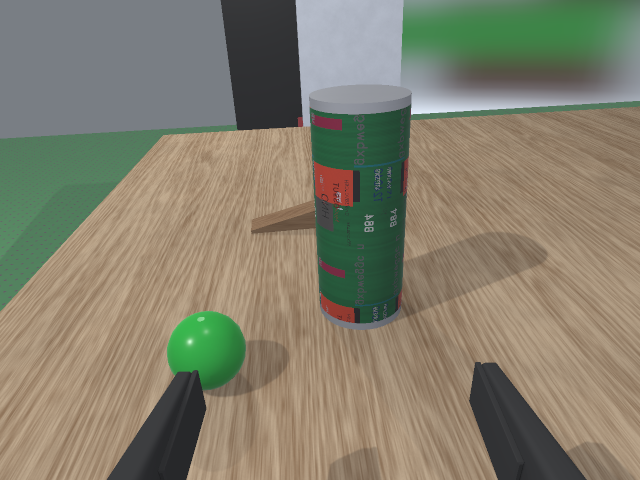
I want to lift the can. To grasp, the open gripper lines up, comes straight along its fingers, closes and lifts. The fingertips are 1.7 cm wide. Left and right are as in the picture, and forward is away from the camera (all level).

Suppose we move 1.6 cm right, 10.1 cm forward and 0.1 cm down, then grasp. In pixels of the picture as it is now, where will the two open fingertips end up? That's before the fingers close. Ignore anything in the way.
(278, 243) and (445, 237)

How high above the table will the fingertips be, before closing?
6.6 cm

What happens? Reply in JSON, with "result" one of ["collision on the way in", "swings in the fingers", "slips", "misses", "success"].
{"result": "misses"}

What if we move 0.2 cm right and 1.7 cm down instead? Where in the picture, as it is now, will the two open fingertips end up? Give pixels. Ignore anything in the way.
(216, 424) and (471, 417)

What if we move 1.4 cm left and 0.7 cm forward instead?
(166, 375) and (424, 367)
